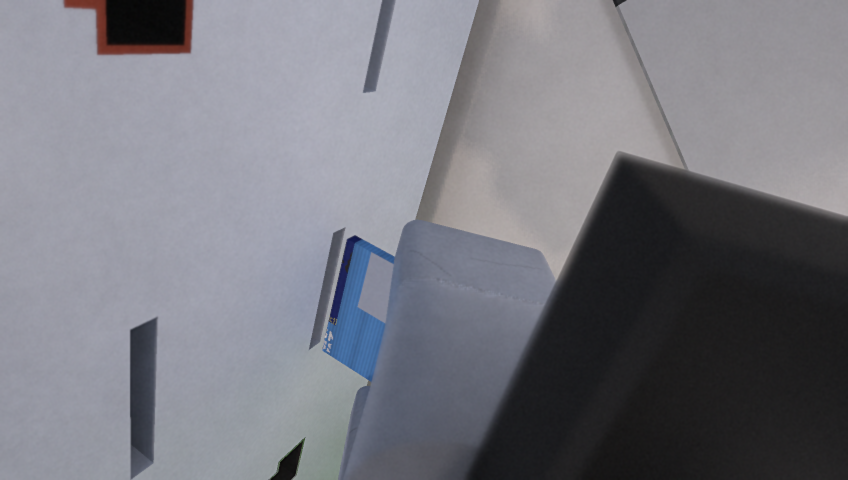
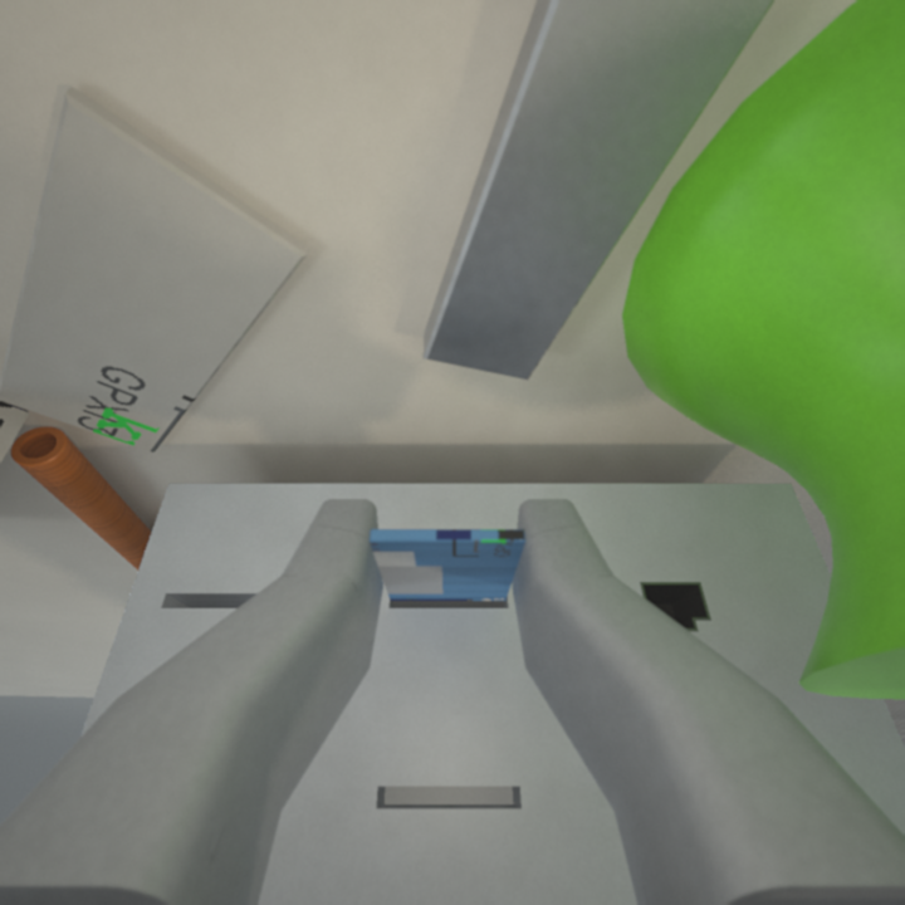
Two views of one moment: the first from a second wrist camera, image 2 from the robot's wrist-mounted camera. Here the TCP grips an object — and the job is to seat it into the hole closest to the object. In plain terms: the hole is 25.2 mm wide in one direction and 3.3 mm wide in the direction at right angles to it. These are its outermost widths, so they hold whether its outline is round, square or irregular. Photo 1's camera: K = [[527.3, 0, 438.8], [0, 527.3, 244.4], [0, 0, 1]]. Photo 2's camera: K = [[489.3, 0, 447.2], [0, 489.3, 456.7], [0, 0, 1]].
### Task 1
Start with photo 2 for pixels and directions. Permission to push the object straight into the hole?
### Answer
Yes. It's lined up and straight, so slide it straight in.

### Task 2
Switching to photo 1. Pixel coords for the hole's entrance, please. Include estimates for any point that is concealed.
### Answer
(326, 291)

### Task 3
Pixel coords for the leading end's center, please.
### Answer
(336, 295)

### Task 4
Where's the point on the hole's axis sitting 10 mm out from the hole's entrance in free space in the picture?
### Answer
(372, 319)

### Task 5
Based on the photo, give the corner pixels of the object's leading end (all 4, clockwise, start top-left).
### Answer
(346, 238), (354, 234), (328, 344), (321, 350)

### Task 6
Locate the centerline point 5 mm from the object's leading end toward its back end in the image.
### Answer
(360, 309)

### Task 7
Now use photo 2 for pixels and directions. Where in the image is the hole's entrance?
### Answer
(448, 600)

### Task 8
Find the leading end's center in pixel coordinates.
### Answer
(447, 596)

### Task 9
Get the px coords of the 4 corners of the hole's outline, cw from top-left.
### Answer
(389, 593), (507, 593), (508, 608), (388, 608)

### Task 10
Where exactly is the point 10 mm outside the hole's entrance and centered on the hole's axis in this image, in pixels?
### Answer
(448, 586)

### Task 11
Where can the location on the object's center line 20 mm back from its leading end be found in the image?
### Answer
(447, 562)

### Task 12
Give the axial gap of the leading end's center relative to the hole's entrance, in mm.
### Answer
2.0

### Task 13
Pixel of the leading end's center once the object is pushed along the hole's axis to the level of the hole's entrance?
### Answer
(447, 598)

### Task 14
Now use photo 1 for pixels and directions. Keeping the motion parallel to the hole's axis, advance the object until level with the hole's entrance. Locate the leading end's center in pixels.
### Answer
(328, 290)
